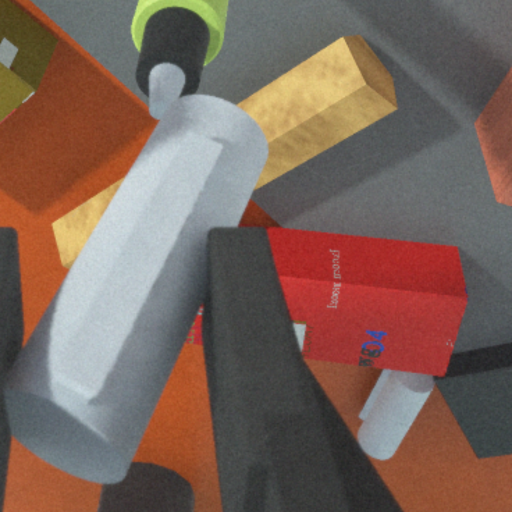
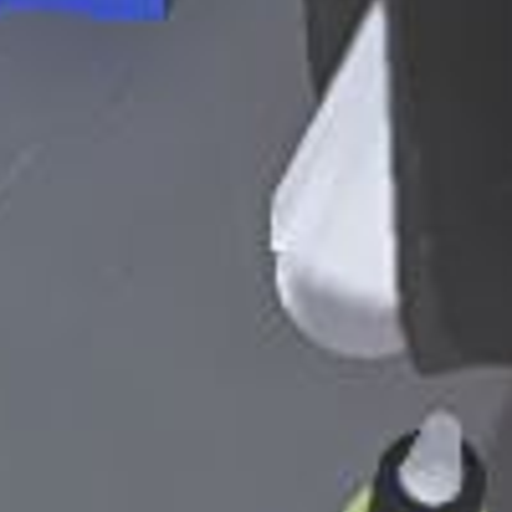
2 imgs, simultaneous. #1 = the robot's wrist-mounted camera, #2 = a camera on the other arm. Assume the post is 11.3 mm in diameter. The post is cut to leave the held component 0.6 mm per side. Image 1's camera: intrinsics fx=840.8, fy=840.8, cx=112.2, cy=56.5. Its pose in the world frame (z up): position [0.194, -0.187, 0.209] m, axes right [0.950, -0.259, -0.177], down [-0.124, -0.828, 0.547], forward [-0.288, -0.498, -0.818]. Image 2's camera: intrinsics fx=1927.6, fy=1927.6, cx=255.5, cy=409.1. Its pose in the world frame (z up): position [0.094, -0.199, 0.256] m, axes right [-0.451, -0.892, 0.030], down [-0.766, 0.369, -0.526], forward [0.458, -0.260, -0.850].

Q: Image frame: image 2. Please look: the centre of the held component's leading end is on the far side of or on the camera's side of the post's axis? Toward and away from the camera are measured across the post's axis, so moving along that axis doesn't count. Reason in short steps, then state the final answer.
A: Image 2: leading end at (358, 278), post at (442, 429)
Image 1: leading end at (215, 136), post at (160, 110)
Let g be the gap along the axis, d the offset away from image 2's camera, and s the offset to the right in image 2
s ≈ -9.3 mm
In image 2 it looks 11.0 mm out along the axis: 0.53 g + 0.85 d + 0.04 s = 11.0
In image 1 it looks 7.7 mm across the axis (right is positive): 0.97 d - 0.24 s = 7.7
Solving: g = 12.4 mm, d = 5.6 mm
=> far side
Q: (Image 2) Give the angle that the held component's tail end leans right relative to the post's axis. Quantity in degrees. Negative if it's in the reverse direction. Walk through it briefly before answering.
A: Leading end at (358, 278)
10 mm back along its center line: (390, 232)
If it were straight, that would be at (368, 205)
The difference has a component of 26.5 px right
At about 12.45 px/mm, that's 26.5 / 12.45 = 2.1 mm
Its tail end leans asin(2.1 / 10) = 12° that way, so its leading end points left
=> +12
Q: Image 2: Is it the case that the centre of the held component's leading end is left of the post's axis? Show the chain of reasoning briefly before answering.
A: Leading end at (358, 278), post at (442, 429)
Gap along the axis ≈ 12.7 mm
Pushed straight on, it lands at (348, 359)
Its miss has a component of 104.3 px left
Scale that way ≈ 11.18 px/mm
Offset = 104.3 / 11.18 = 9.3 mm
=> yes
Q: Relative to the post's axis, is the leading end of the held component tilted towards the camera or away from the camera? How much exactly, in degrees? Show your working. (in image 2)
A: Leading end at (358, 278)
10 mm back along its center line: (390, 232)
If it were straight, that would be at (368, 205)
The difference has a component of 19.8 px towards the camera
At about 9.9 px/mm, that's 19.8 / 9.9 = 2.0 mm
Its tail end leans asin(2.0 / 10) = 12° that way, so its leading end points away from the camera
=> 12° away
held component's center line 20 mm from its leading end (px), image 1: (154, 251)
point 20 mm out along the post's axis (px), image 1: (140, 203)
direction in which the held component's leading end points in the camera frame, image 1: [0.43, -0.60, 0.68]
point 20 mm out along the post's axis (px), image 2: (470, 299)
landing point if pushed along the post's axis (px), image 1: (222, 80)
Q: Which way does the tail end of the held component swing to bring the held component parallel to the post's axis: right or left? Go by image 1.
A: right
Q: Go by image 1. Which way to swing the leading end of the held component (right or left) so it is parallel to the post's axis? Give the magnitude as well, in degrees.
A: 15° left
